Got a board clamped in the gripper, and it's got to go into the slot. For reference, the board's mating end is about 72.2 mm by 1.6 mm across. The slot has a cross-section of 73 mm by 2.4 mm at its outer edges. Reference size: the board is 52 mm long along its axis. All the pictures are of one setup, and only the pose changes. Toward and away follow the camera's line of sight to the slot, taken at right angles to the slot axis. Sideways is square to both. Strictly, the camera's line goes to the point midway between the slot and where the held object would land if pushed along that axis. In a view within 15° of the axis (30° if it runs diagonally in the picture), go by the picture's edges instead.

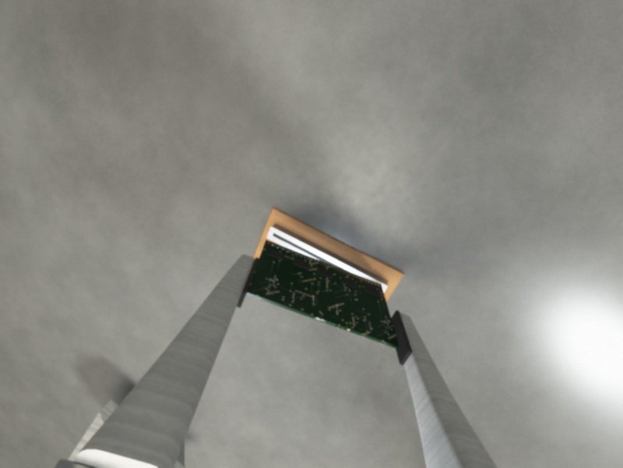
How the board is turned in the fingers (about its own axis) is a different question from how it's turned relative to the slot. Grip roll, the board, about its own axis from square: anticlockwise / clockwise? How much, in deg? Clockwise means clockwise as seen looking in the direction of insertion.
0 degrees
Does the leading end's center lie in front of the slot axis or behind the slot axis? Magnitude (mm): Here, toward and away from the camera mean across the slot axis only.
3.5 mm in front
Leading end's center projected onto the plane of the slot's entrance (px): (328, 256)

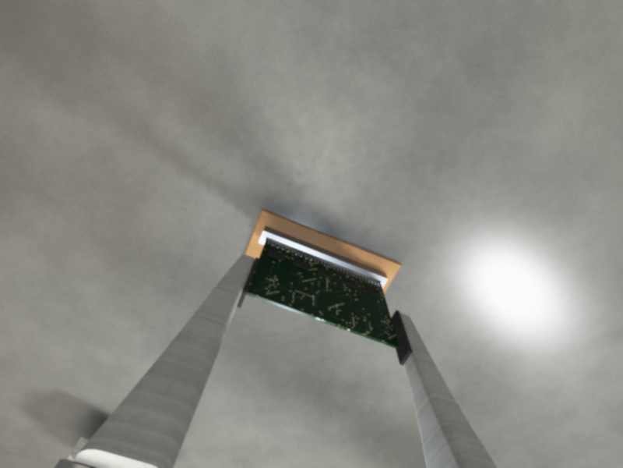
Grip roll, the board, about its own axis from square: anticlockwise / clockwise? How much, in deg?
0 degrees
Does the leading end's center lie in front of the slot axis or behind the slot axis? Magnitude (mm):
0.0 mm
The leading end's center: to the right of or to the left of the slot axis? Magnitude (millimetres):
0.0 mm
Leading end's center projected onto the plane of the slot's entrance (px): (324, 261)

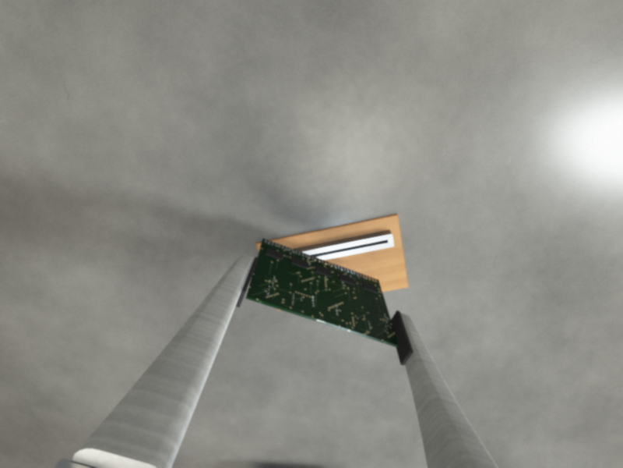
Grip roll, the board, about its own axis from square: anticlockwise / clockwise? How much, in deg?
0 degrees
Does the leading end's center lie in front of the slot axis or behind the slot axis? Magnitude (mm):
2.2 mm in front
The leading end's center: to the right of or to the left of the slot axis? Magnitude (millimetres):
4.1 mm left
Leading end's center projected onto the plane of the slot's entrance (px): (322, 249)
